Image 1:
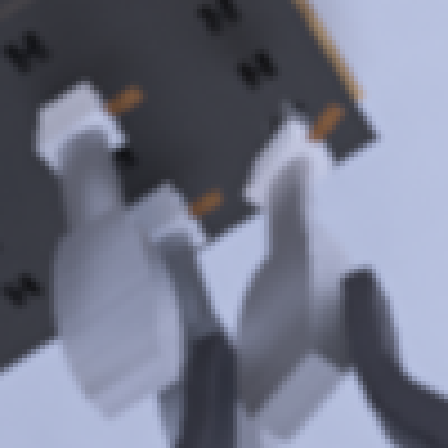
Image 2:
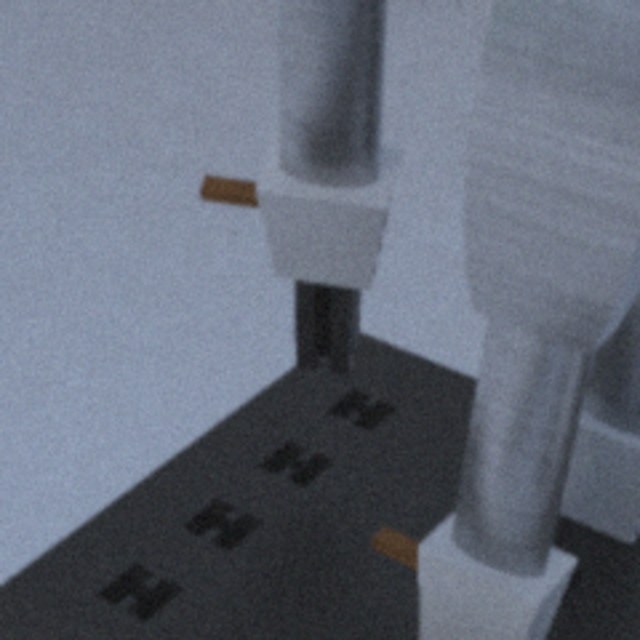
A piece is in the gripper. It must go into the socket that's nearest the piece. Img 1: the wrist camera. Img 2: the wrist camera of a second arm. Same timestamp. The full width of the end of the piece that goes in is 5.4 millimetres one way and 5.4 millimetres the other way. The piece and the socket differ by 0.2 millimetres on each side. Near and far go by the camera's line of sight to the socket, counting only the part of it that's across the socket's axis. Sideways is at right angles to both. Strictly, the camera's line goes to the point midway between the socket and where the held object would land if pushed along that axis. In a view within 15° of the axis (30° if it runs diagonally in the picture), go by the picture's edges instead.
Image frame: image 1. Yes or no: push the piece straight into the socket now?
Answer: No. Swing the piece's tail end 8 degrees to the right and 17 degrees away from the viewer, pivoting on its tip. Turn it 23 degrees clockwise, as seen from its tail end. Shift the piece 4 mm toward the viewer. Then guide it straight in.
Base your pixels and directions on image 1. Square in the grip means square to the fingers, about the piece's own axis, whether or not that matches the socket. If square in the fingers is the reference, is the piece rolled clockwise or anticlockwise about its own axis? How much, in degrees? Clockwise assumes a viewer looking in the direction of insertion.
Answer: anticlockwise, 27 degrees
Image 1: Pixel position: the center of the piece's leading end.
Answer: (286, 121)
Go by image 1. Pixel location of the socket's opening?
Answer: (257, 70)
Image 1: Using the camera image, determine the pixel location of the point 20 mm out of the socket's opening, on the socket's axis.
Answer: (288, 130)
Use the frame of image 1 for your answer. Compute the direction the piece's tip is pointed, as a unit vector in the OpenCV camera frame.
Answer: [0.00, -0.35, 0.94]
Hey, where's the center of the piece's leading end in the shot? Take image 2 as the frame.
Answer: (327, 352)
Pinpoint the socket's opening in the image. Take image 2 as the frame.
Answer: (296, 463)
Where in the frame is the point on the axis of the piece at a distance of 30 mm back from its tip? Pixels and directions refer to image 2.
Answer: (329, 122)
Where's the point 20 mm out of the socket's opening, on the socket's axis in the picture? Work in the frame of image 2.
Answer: (310, 295)
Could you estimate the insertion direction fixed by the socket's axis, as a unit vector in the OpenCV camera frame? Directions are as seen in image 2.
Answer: [-0.05, 0.77, 0.63]
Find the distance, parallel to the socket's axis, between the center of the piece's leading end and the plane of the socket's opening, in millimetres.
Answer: 12 mm
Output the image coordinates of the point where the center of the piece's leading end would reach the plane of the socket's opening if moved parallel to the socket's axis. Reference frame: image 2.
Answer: (319, 445)
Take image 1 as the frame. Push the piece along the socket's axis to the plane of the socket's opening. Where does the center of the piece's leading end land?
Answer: (269, 87)
